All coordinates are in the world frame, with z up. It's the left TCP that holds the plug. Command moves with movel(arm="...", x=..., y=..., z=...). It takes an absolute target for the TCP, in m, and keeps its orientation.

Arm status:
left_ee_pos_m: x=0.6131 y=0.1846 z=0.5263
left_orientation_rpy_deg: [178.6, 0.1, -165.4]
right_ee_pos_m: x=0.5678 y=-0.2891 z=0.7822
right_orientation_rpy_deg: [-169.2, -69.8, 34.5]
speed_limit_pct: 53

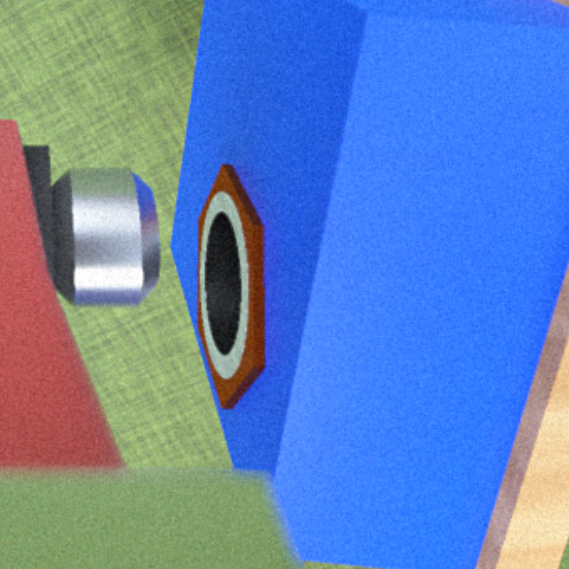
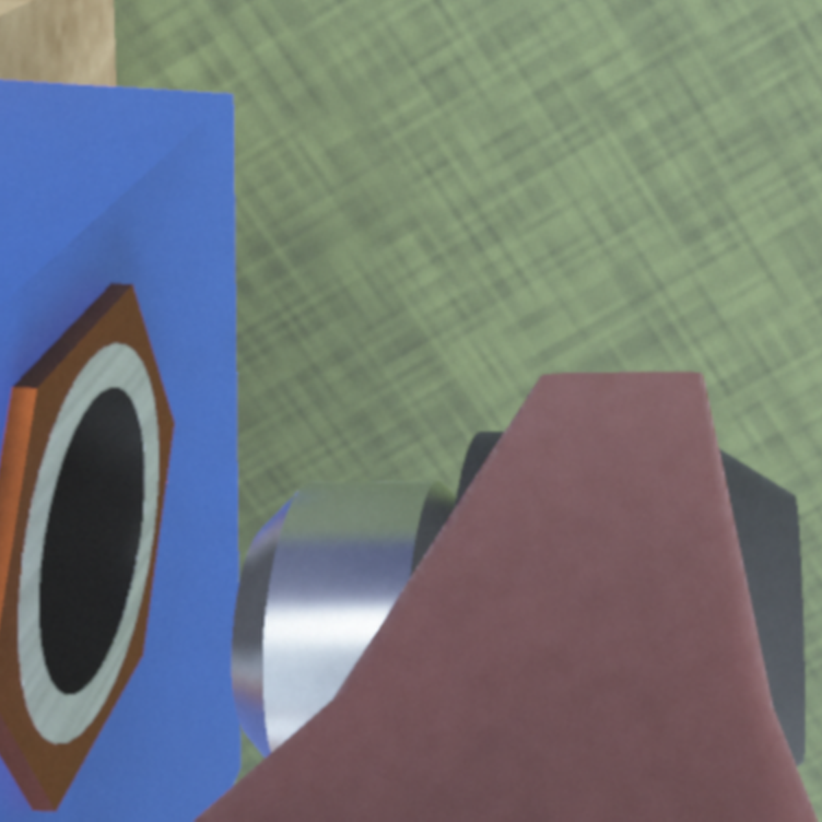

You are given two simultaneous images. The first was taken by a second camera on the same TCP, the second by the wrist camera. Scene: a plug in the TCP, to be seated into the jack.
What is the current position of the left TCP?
x=0.6131 y=0.1846 z=0.5263
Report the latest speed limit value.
53%
